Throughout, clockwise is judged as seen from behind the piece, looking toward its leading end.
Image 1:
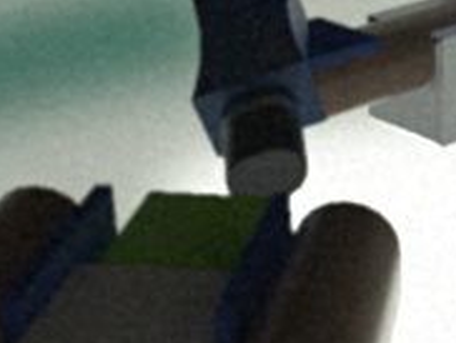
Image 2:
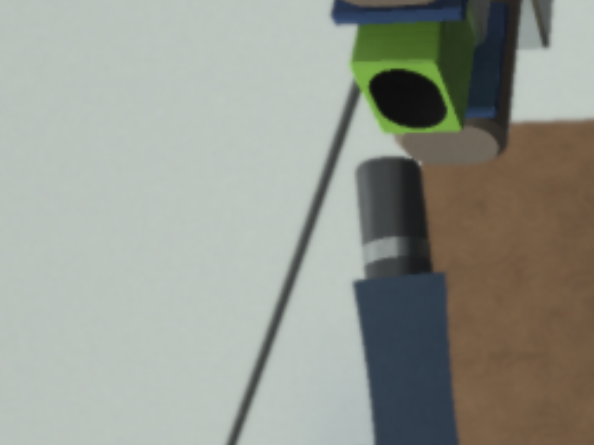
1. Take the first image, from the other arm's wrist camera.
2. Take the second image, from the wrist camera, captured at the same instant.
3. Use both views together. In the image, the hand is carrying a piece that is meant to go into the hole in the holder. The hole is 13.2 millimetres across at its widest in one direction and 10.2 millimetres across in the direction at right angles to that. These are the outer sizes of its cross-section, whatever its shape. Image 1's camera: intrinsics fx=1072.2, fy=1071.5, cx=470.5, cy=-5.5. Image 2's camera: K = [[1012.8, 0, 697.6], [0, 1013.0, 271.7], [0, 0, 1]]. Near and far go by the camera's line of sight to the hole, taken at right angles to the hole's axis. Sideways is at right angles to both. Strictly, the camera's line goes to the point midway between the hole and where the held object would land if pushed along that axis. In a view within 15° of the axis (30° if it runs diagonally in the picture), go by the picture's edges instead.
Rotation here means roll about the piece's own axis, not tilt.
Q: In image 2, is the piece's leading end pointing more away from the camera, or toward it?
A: Away

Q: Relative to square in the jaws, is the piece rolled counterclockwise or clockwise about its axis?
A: Clockwise
